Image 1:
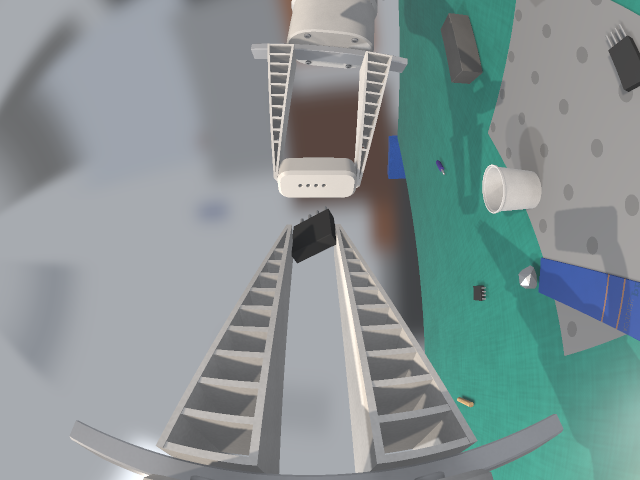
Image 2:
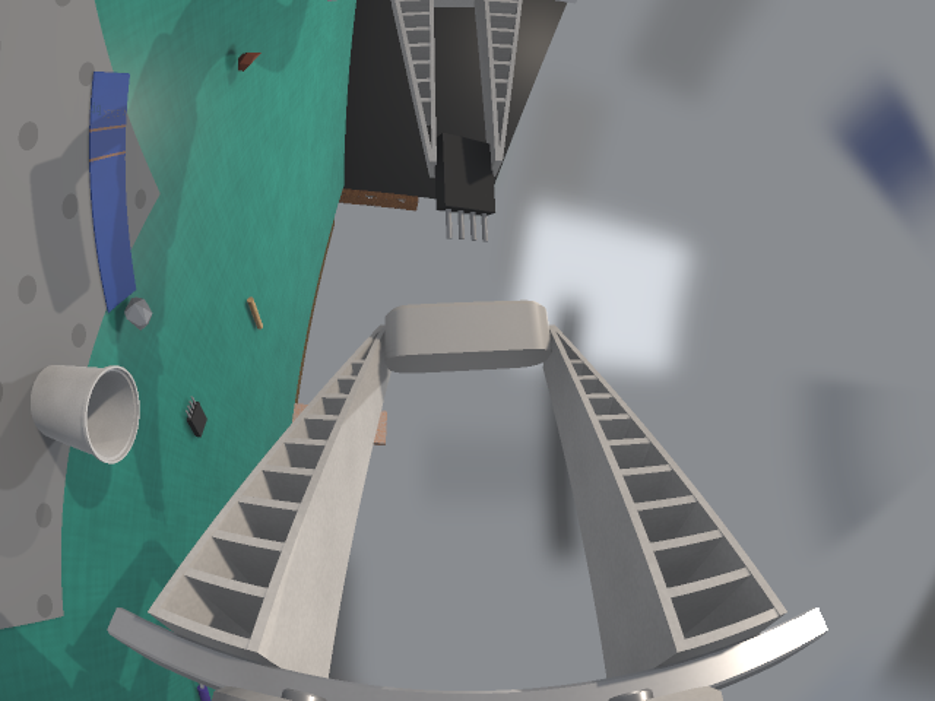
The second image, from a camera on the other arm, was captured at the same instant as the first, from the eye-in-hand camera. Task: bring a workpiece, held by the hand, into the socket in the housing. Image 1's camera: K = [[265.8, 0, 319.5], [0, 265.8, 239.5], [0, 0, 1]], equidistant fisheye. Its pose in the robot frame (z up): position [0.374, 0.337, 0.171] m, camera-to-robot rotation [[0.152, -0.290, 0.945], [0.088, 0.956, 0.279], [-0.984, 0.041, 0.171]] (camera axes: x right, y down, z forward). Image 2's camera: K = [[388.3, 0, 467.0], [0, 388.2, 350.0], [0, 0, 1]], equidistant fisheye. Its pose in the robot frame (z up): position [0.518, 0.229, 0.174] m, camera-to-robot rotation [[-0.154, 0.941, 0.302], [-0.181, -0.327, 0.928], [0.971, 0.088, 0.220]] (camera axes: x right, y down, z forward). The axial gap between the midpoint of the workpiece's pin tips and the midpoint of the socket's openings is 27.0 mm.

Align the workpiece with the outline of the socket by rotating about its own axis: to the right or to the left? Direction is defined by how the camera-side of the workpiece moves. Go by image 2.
Left
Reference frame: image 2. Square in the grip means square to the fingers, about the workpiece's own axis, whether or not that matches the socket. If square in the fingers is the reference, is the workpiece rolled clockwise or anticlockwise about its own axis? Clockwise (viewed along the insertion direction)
Anticlockwise
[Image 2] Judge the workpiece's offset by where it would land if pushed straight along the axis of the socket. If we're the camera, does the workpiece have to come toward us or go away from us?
away from us
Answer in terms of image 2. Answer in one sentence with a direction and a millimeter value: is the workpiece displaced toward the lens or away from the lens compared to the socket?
It is displaced 2.0 mm toward the lens.
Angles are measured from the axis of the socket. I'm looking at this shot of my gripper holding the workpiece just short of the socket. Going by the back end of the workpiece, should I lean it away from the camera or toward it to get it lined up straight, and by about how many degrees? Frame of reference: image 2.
Away from the camera, 22°
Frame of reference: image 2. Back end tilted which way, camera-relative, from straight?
Toward the camera.
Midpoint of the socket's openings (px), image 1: [312, 185]
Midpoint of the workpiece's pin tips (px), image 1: [313, 213]
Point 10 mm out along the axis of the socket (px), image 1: [312, 196]
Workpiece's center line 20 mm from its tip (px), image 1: [313, 230]
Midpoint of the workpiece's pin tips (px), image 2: [467, 239]
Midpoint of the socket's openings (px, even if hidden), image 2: [475, 312]
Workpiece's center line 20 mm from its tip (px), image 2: [465, 185]
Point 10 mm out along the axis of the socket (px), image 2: [473, 285]
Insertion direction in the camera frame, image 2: [0.07, 0.96, -0.28]
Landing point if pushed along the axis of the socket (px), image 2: [473, 310]
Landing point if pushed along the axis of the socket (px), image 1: [313, 183]
